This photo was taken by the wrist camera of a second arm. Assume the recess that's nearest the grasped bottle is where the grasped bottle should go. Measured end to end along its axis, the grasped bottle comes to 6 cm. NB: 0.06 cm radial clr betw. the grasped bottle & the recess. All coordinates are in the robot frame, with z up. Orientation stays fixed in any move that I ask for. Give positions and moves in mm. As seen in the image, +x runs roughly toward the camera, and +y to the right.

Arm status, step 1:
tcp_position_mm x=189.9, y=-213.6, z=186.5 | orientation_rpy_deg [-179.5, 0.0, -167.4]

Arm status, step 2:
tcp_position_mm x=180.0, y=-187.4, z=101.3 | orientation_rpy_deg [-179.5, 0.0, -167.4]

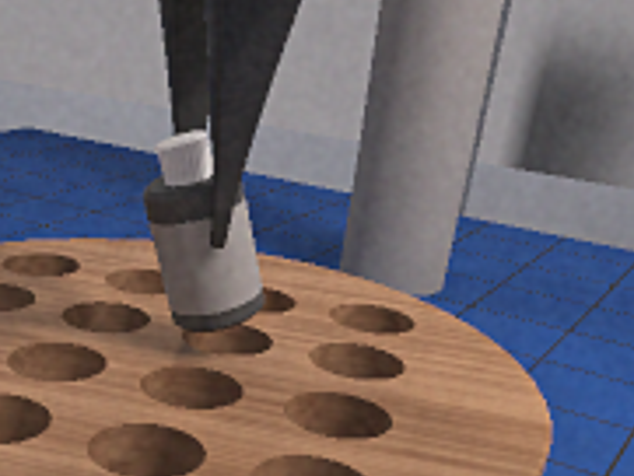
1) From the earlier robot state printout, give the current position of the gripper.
x=180.0, y=-187.4, z=101.3

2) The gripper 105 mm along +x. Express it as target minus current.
x=105.0, y=0.0, z=0.0

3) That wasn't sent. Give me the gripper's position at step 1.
x=189.9, y=-213.6, z=186.5
